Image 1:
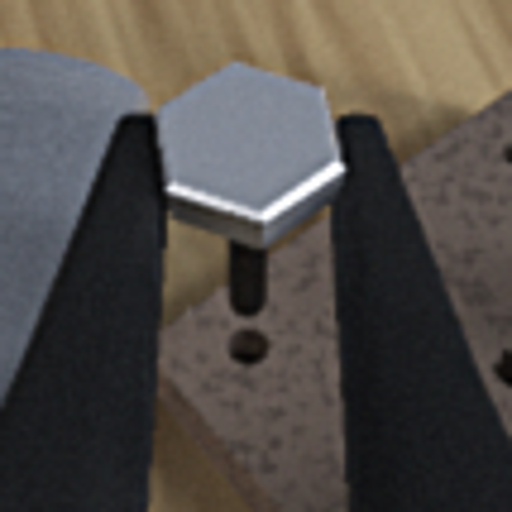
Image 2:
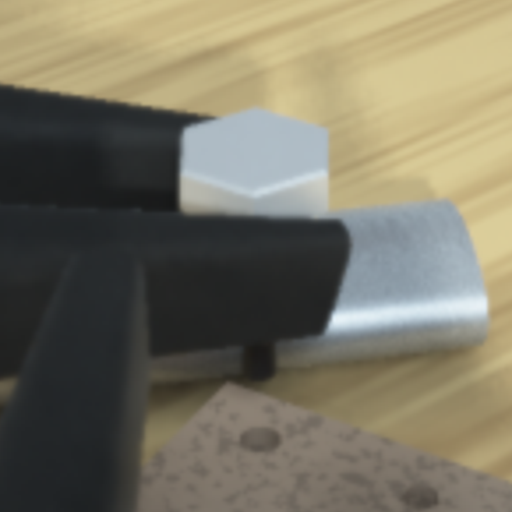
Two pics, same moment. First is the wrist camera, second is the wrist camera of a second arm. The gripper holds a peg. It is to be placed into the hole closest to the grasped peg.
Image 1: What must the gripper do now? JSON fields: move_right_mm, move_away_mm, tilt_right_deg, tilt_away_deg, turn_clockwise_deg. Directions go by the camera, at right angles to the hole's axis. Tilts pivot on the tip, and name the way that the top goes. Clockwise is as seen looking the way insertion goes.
{"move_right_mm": 0.0, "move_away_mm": 0.0, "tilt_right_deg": 0, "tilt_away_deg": 0, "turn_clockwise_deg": 0}
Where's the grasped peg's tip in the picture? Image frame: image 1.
(247, 300)
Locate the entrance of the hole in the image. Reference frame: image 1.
(247, 346)
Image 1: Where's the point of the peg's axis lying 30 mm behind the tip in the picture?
(247, 148)
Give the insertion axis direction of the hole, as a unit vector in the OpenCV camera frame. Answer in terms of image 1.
[-0.01, 0.56, 0.83]
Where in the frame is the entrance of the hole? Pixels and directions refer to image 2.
(260, 439)
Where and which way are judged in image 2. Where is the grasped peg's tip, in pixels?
(259, 370)
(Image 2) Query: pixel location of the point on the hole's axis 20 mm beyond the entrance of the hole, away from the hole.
(258, 310)
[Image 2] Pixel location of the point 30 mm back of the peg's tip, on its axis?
(255, 163)
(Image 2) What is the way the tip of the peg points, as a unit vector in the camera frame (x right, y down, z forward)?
[-0.02, 0.80, 0.60]
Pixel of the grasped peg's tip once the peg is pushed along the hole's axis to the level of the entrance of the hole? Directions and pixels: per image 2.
(260, 439)
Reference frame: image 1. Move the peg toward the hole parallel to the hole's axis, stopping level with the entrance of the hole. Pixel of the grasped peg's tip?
(247, 345)
